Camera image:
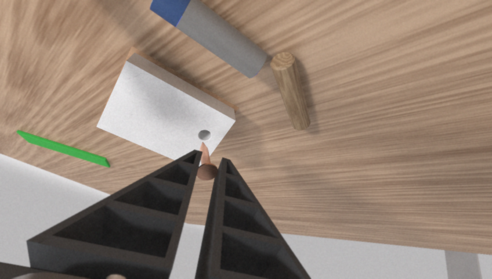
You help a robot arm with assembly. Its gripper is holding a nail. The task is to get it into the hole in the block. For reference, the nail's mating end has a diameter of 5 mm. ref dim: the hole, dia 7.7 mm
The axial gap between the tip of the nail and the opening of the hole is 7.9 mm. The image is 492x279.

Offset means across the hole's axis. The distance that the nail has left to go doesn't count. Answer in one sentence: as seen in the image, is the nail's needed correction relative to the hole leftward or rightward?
Its needed correction is rightward.
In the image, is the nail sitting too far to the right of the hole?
No
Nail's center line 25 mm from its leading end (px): (207, 170)
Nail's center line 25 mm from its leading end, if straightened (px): (200, 169)
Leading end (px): (202, 142)
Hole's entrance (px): (204, 135)
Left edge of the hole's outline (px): (198, 135)
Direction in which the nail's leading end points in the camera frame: [-0.24, -0.56, 0.79]
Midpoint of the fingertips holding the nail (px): (208, 165)
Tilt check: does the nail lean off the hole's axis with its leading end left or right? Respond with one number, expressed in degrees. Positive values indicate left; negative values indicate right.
7
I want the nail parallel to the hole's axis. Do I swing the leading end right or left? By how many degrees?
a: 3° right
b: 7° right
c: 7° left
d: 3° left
b
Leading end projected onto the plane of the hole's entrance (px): (203, 135)
